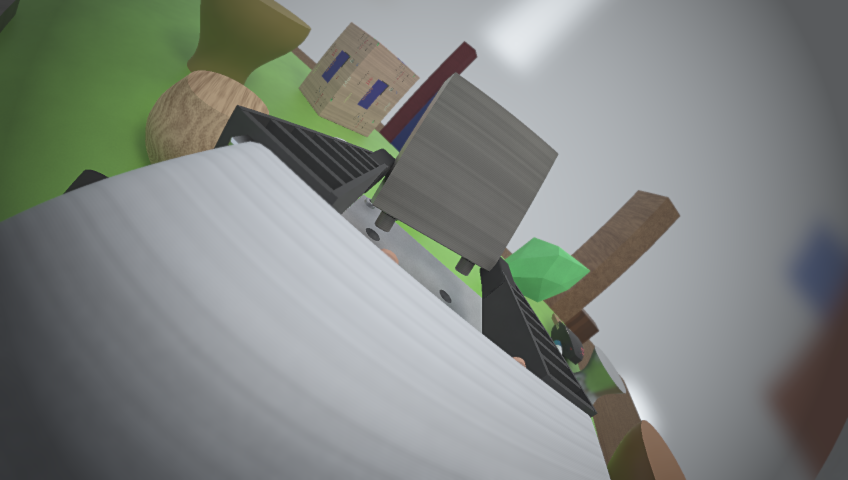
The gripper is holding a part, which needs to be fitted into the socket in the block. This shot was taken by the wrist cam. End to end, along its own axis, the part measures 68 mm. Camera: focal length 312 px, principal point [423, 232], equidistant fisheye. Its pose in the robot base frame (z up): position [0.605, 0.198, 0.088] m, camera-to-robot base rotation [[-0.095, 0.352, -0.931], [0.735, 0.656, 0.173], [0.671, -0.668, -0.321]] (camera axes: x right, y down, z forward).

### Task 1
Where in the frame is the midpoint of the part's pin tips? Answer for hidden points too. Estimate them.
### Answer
[422, 251]
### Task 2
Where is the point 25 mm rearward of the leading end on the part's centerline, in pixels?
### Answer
[454, 200]
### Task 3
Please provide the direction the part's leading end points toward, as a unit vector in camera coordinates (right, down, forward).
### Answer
[-0.52, 0.85, 0.06]
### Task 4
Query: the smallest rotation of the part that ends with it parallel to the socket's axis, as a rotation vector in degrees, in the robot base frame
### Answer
[-11, 17, 0]
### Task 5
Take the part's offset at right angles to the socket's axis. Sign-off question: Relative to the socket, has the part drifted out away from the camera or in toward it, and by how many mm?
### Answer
Out away from the camera, 5 mm
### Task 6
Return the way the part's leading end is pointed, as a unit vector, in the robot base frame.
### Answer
[0.29, 0.19, -0.94]
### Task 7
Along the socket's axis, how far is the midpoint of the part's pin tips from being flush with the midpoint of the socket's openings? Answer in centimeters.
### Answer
0.6 cm
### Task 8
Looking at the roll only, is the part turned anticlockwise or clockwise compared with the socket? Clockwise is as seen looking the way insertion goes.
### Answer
anticlockwise
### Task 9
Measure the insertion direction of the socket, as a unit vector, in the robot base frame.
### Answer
[0.00, 0.00, -1.00]
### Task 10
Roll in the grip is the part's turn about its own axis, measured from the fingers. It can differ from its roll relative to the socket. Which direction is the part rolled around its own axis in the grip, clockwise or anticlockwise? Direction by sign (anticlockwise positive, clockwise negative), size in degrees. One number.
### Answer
7.5
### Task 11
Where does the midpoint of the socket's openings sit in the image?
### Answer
[410, 266]
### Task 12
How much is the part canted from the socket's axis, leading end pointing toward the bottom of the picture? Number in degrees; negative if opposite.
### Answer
14.7
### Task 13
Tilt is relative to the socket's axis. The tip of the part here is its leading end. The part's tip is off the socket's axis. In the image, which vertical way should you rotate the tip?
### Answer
Up
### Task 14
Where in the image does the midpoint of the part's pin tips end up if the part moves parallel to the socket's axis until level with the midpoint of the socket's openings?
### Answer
[412, 261]
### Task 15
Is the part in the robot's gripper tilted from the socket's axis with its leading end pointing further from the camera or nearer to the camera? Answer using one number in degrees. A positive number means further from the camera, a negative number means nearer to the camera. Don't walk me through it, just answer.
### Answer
-14.3
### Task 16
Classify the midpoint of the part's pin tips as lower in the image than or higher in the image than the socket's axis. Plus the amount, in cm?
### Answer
0.1 cm higher
